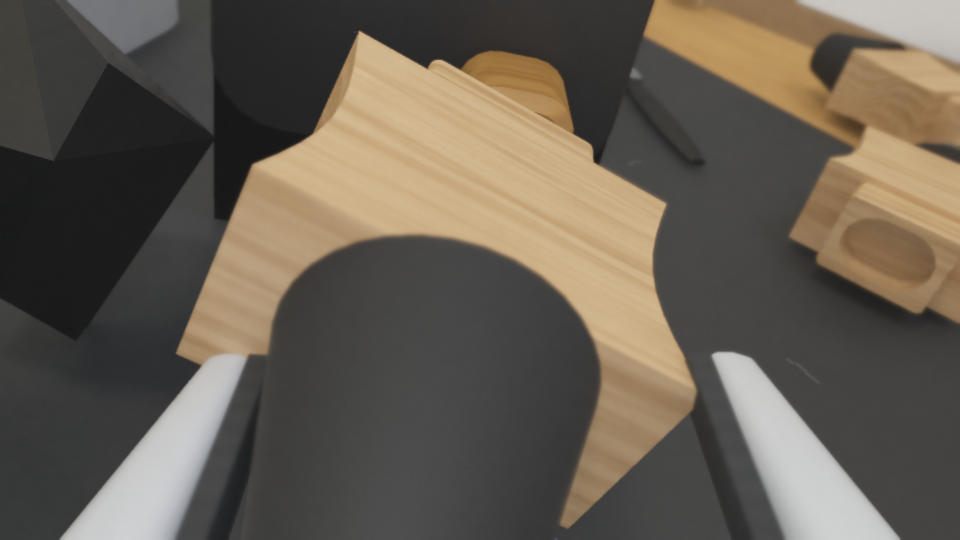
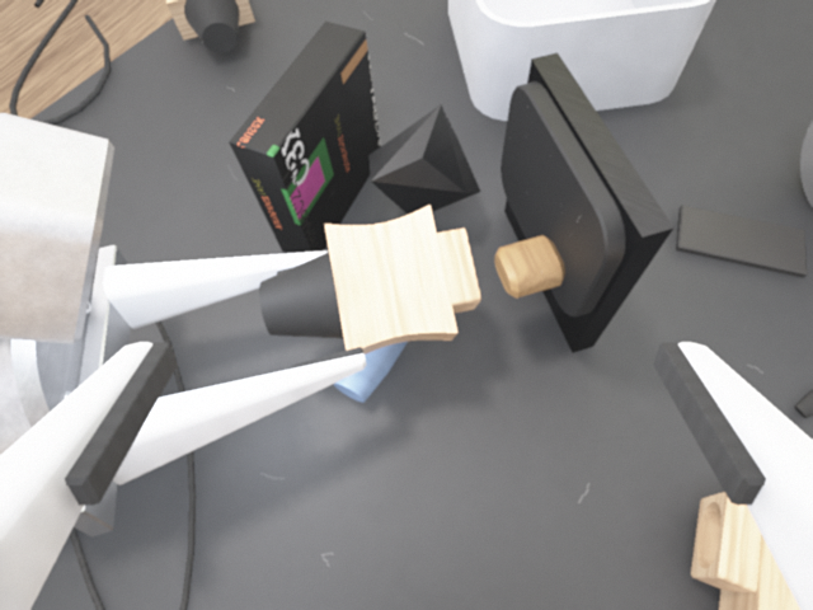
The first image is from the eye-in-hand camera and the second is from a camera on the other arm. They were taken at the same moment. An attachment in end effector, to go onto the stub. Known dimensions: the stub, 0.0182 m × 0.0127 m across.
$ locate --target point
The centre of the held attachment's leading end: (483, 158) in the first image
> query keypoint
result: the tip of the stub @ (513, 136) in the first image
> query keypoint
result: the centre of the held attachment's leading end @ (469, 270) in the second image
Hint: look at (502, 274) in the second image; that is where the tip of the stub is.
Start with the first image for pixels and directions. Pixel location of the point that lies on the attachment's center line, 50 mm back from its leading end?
(421, 428)
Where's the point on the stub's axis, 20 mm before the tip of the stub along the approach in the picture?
(517, 205)
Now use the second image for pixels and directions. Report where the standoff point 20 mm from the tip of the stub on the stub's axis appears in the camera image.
(444, 290)
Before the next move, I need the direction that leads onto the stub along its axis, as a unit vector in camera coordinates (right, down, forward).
[0.96, -0.27, 0.10]
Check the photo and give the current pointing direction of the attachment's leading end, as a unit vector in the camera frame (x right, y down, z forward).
[0.98, -0.19, 0.06]
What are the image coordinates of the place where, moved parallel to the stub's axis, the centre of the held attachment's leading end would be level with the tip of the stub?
(497, 262)
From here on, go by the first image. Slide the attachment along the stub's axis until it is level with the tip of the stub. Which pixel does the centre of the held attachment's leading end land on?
(483, 127)
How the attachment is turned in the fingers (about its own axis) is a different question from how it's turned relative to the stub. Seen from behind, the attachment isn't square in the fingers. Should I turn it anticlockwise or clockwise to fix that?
anticlockwise
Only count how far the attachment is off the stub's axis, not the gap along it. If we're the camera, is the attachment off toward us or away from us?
toward us
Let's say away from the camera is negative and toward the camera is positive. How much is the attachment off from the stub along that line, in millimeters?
+1.6 mm
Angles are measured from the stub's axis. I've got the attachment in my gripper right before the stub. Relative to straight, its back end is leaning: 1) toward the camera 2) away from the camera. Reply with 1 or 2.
1
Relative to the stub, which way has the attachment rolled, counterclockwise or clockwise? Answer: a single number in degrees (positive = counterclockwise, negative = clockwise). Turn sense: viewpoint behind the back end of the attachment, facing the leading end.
-17
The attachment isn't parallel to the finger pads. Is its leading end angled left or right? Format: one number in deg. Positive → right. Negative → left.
6
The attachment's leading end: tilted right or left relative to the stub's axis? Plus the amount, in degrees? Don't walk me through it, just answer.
Right, 5°
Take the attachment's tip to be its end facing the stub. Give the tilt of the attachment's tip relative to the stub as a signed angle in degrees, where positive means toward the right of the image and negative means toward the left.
+5°
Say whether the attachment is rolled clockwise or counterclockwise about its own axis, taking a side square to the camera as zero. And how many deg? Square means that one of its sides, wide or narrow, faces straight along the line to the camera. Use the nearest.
Clockwise, 17°
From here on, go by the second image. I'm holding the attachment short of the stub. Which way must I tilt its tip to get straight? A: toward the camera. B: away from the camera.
B
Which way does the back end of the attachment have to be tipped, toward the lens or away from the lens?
Toward the lens
